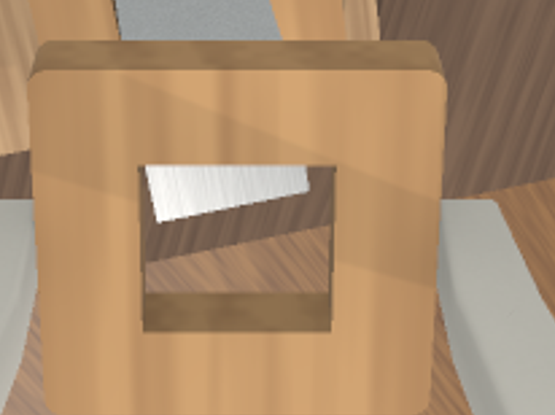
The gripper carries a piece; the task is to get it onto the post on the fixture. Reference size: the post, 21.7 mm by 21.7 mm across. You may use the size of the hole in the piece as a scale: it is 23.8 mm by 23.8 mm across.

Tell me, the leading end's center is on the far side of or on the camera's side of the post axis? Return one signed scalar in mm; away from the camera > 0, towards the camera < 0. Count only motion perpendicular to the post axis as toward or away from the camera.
-0.4
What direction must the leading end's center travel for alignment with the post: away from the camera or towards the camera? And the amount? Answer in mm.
Away, 0.4 mm
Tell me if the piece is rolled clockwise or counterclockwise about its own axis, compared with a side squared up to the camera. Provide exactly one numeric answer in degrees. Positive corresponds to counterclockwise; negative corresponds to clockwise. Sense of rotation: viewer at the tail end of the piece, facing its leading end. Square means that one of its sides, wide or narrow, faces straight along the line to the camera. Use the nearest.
0
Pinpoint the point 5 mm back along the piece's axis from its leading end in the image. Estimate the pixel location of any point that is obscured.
(237, 235)
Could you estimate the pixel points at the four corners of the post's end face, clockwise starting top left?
(130, 97), (290, 65), (309, 191), (157, 222)
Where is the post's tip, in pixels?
(222, 145)
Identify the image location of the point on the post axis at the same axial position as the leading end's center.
(238, 216)
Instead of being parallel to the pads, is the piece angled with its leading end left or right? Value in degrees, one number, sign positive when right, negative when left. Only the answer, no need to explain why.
0
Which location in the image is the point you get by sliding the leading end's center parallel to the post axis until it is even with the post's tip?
(220, 143)
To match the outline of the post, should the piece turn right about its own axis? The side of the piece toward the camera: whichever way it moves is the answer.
No
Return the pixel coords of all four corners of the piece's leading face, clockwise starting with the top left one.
(34, 38), (439, 38), (421, 373), (52, 373)
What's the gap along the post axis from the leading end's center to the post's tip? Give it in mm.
15.2 mm
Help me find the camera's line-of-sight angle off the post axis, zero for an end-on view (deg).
37°
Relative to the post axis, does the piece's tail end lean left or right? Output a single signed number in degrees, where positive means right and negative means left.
-7
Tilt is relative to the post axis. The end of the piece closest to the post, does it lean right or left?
It leans right.
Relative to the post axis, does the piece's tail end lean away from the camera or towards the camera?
Towards
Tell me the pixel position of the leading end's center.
(237, 214)
